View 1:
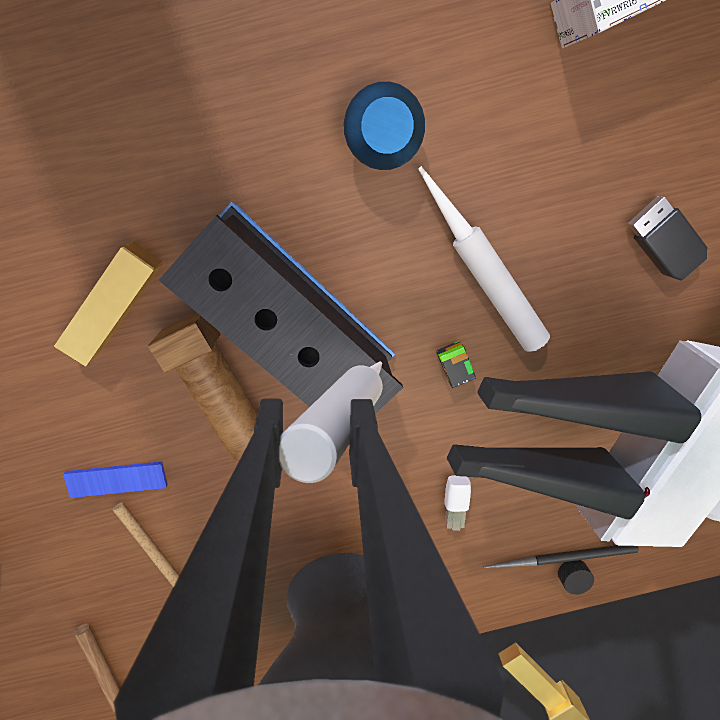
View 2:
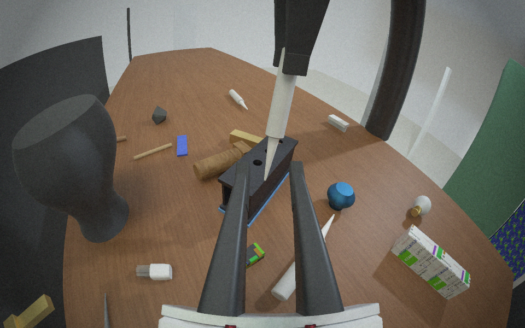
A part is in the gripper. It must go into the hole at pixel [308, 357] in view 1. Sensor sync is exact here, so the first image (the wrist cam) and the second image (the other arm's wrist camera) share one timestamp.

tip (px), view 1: (380, 363)
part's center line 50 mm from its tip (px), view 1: (359, 389)
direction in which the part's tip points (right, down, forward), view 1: [0.20, -0.19, 0.96]
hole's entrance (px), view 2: (257, 162)
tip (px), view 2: (265, 180)
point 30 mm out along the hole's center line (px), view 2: (260, 139)
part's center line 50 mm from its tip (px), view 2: (275, 129)
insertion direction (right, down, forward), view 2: [-0.11, 0.77, 0.63]
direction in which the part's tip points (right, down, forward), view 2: [-0.19, 0.91, 0.36]
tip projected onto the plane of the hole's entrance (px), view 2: (264, 184)
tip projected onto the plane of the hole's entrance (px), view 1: (378, 359)

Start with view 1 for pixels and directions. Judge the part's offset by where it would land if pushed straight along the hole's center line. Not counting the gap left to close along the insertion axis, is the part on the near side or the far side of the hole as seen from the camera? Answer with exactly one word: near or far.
far

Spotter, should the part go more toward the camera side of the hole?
Yes

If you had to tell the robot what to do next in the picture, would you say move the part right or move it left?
I'd say move it left.

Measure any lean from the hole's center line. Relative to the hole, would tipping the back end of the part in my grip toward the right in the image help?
Yes

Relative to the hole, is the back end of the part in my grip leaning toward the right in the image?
No

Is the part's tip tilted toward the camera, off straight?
No.

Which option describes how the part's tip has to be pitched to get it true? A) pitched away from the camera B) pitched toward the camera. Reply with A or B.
B

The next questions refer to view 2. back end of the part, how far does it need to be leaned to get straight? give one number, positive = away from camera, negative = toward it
-17.8°

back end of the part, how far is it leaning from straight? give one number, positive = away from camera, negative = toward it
+17.8°
